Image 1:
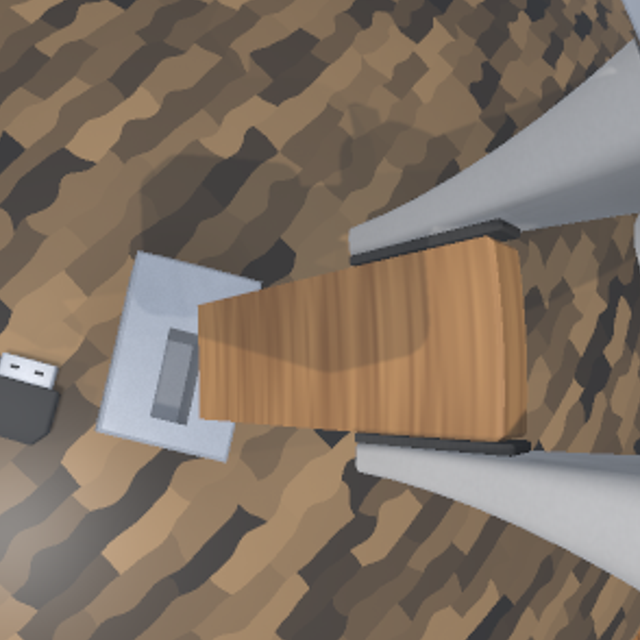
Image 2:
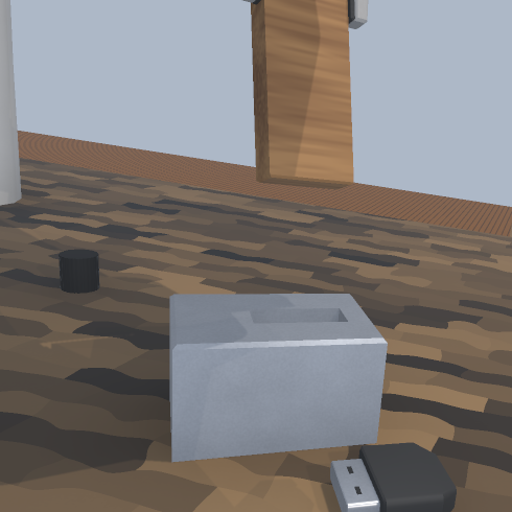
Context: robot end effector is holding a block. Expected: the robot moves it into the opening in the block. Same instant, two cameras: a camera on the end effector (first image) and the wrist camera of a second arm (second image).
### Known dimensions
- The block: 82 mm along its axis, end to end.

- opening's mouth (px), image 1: [178, 376]
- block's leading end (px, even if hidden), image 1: [214, 362]
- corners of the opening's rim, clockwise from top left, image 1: [169, 327], [205, 336], [186, 425], [149, 416]
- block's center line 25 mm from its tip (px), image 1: [278, 357]
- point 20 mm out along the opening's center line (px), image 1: [189, 369]
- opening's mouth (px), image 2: [298, 315]
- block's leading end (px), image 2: [306, 183]
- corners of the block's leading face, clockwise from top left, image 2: [259, 182], [271, 177], [350, 184], [337, 189]
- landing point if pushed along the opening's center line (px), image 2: [297, 313]
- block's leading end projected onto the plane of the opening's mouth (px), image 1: [184, 377]
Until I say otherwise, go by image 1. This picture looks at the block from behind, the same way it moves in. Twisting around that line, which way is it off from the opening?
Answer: Counterclockwise.
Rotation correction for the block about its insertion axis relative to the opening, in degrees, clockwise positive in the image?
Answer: +15
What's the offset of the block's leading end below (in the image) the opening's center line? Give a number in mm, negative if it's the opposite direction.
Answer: 1
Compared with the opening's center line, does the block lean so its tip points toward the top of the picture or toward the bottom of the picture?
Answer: up
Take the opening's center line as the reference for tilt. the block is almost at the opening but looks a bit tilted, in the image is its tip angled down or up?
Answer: its tip is angled up.
